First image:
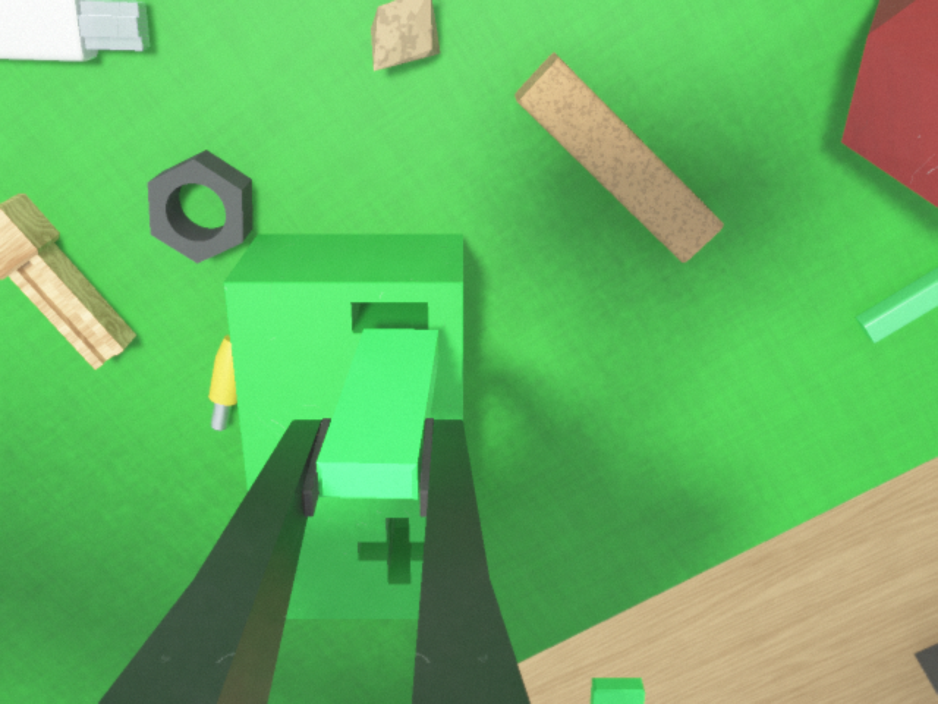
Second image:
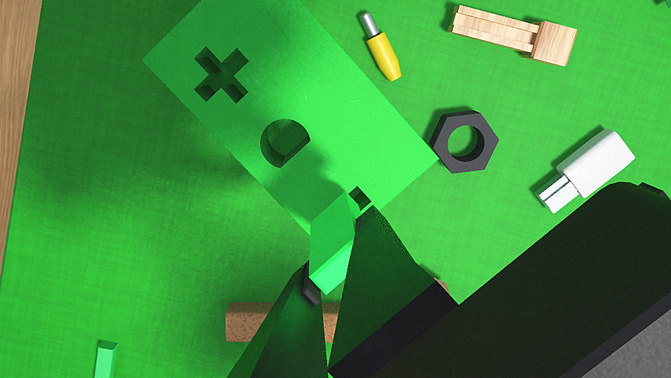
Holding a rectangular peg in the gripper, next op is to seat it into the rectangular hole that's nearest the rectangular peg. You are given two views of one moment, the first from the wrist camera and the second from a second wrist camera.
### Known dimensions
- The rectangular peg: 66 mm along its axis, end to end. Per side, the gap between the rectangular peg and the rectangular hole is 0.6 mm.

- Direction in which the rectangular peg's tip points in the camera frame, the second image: [-0.03, -0.20, 0.98]
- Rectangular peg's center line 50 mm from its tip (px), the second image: (339, 250)
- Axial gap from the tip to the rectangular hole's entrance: 7.0 mm
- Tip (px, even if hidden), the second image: (334, 213)
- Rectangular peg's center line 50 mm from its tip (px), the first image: (377, 441)
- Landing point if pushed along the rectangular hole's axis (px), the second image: (334, 208)
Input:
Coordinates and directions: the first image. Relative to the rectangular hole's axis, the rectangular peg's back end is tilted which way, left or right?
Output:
Left
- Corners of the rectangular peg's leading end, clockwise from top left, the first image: (368, 331), (434, 331), (435, 352), (369, 351)
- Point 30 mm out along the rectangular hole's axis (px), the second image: (348, 231)
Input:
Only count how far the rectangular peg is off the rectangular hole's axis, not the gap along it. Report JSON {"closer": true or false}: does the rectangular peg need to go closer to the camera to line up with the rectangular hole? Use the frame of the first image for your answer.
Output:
{"closer": true}
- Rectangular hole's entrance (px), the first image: (389, 317)
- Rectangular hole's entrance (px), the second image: (346, 209)
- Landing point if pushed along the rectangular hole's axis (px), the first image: (403, 331)
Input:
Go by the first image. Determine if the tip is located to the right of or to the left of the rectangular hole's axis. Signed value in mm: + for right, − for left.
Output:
+4.0
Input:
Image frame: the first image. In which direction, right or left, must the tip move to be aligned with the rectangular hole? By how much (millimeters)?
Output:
Left, 4.0 mm
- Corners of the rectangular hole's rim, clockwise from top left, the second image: (321, 217), (357, 185), (371, 201), (335, 232)
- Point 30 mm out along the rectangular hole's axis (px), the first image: (380, 367)
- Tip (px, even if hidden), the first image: (401, 341)
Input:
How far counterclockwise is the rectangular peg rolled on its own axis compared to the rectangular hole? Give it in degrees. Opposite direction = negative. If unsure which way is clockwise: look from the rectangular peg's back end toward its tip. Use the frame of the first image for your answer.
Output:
0
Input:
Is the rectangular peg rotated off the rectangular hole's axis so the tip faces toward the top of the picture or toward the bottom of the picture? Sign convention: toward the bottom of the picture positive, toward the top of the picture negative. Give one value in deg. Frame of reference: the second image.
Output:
+2
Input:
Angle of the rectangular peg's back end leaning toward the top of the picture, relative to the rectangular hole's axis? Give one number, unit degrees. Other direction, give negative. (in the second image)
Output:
+2
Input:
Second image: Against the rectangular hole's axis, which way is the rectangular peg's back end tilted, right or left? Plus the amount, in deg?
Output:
Right, 1°
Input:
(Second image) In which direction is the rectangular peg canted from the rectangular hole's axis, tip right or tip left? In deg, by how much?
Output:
Left, 1°
